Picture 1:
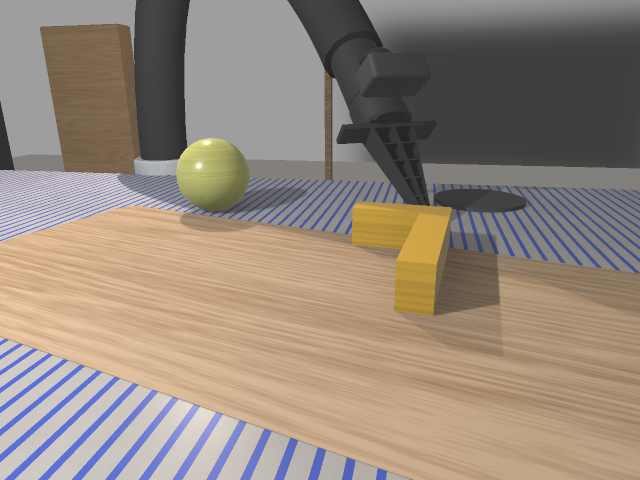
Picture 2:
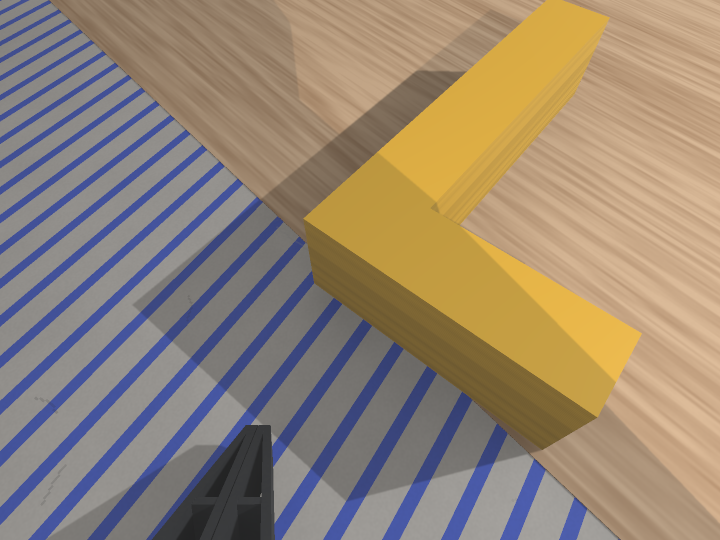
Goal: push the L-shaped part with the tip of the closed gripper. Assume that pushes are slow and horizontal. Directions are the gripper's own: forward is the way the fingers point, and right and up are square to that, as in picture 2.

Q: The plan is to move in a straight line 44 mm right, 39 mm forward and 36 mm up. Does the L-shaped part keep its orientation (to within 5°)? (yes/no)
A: yes
